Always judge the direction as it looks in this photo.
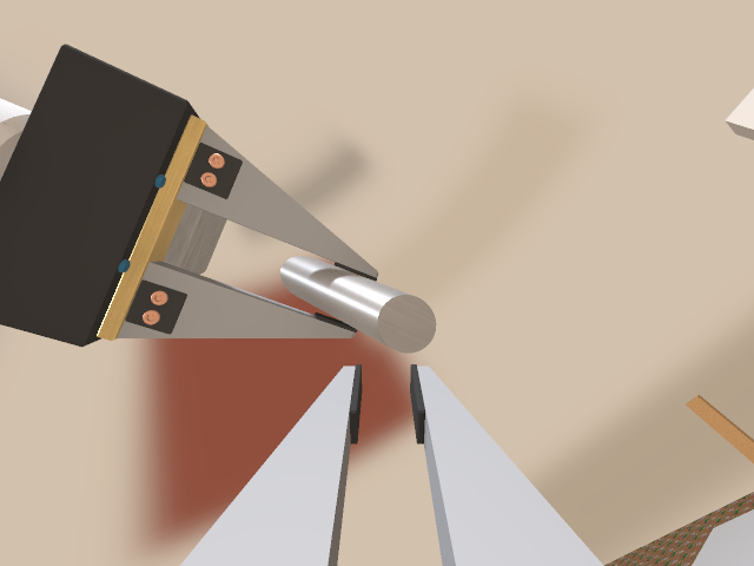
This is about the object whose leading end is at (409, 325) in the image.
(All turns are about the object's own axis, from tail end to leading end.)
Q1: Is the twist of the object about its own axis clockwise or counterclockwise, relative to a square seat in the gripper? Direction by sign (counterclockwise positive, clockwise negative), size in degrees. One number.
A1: -5.4
